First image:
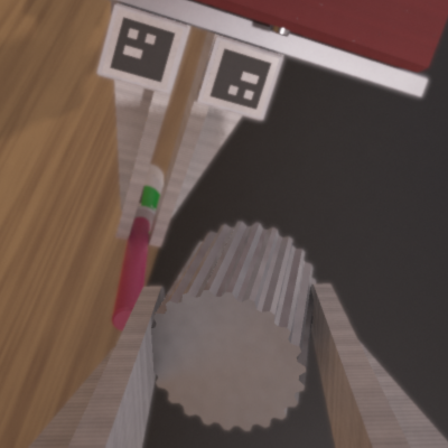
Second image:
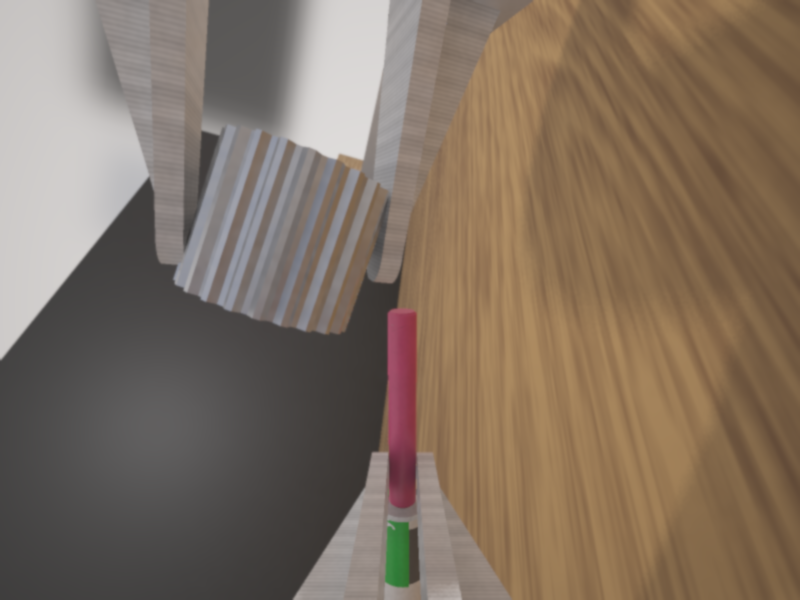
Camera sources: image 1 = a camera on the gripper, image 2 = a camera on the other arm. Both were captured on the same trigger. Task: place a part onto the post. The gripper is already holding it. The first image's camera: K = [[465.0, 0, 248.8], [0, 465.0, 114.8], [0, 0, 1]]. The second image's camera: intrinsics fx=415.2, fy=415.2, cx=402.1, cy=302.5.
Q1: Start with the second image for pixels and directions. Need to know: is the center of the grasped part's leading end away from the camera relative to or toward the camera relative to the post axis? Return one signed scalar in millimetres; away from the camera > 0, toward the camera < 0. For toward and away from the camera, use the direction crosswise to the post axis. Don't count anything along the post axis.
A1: -14.4
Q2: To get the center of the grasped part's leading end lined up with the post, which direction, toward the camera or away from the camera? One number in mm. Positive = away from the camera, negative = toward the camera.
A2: +14.4
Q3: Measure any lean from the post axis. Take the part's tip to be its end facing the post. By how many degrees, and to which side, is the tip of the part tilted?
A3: 20° to the left
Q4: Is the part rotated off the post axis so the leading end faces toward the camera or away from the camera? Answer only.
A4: Toward
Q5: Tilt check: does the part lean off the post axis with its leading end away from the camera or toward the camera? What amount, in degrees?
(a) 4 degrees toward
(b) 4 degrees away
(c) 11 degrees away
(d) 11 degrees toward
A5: a
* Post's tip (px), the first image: (125, 320)
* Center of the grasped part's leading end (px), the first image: (251, 280)
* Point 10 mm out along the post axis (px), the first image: (120, 356)
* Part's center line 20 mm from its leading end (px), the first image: (226, 352)
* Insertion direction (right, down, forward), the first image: [-0.15, -0.25, 0.96]
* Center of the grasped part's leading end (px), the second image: (265, 304)
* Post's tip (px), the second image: (402, 310)
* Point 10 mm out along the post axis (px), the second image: (402, 261)
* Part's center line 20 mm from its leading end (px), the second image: (306, 182)
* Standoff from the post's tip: 4.7 mm
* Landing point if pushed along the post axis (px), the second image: (267, 333)
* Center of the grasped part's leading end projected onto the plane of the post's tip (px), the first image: (247, 267)
